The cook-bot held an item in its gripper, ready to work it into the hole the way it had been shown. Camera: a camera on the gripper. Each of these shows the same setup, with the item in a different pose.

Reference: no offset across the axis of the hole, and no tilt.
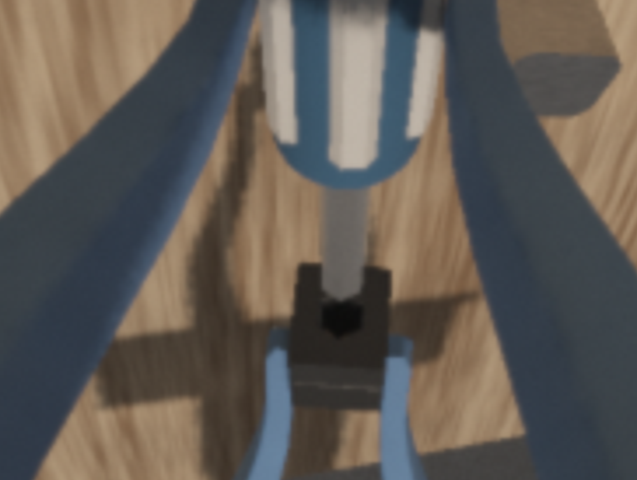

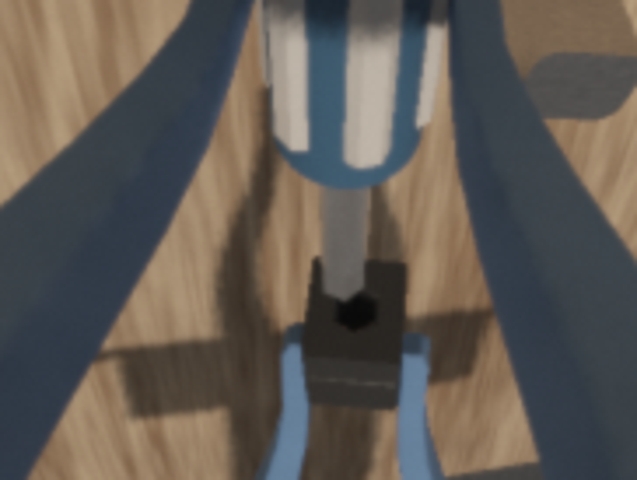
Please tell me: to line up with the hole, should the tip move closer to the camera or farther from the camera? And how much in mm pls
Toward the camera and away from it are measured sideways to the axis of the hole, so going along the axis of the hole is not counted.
0 mm
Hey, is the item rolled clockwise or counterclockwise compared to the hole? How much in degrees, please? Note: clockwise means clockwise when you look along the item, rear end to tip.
Counterclockwise, 12°
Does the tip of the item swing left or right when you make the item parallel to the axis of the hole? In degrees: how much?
Right, 2°
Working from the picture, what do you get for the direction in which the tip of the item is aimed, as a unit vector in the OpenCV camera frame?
[-0.05, 0.58, 0.81]

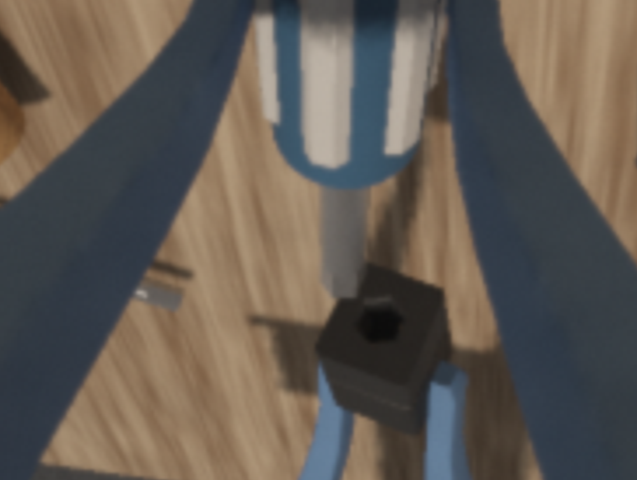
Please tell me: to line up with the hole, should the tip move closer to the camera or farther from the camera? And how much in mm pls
Closer, 4 mm
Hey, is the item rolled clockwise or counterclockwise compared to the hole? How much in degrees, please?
0°
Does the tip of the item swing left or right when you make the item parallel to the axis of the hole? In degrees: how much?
Right, 7°
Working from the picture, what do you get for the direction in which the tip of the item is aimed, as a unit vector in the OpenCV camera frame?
[-0.05, 0.58, 0.81]

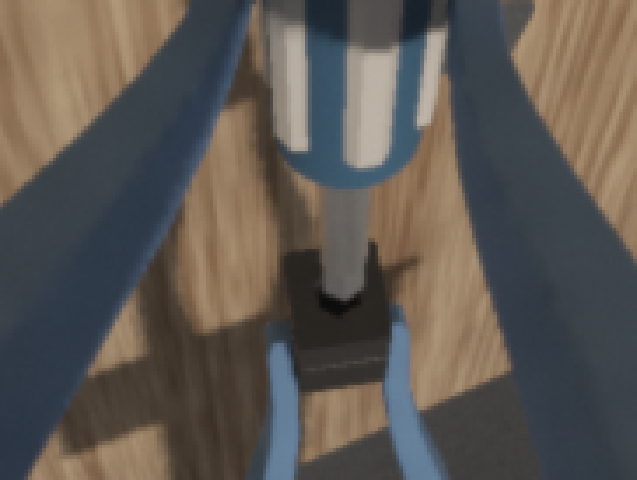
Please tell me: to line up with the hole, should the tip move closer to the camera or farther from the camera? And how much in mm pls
Farther, 4 mm
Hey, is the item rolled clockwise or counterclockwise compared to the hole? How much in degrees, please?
Clockwise, 4°
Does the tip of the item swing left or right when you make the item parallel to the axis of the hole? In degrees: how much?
0°
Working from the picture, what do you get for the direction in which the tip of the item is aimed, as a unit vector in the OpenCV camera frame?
[-0.05, 0.58, 0.81]

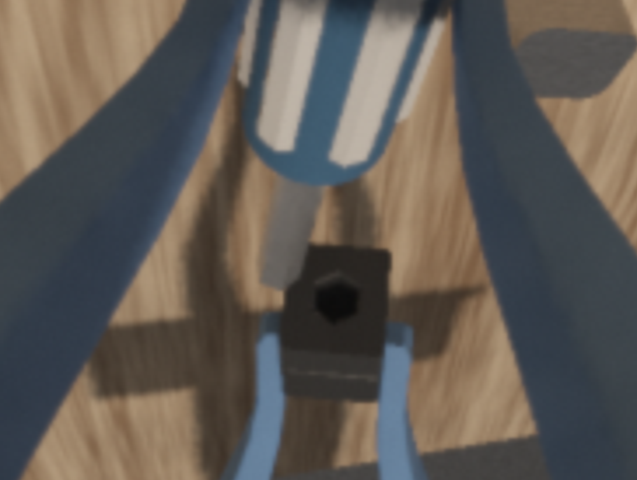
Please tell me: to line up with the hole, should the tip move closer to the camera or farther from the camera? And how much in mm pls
Closer, 4 mm
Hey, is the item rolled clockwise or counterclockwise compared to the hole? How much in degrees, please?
Counterclockwise, 17°
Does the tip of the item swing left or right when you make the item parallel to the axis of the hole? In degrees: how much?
Right, 7°
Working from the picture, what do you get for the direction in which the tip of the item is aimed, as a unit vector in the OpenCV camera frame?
[-0.18, 0.56, 0.81]
